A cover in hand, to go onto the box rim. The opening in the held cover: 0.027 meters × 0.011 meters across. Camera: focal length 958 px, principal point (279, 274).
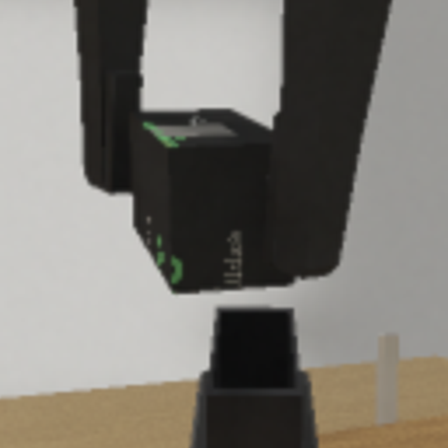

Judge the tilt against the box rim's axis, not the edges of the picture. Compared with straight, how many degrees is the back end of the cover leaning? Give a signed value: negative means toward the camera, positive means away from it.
+2.4°
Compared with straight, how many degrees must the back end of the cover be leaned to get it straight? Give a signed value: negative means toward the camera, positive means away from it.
-2.4°
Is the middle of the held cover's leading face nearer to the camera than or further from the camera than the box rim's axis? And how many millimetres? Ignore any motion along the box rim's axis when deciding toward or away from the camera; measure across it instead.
1.5 mm further
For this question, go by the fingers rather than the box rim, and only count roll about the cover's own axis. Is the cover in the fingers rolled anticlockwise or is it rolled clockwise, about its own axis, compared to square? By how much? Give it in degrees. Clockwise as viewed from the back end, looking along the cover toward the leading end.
21.9° clockwise
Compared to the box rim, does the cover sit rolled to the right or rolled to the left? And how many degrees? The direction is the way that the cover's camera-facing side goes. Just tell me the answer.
14.6° right
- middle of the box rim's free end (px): (254, 346)
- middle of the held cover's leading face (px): (206, 254)
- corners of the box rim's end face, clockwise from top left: (215, 307), (293, 307), (302, 395), (206, 395)
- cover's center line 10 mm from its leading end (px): (204, 170)
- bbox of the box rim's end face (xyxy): [206, 307, 302, 395]
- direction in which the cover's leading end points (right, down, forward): [-0.01, 0.96, 0.29]
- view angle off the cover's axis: 74.6°
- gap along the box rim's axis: 11.0 mm
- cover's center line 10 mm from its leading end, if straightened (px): (204, 170)
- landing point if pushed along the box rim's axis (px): (207, 342)
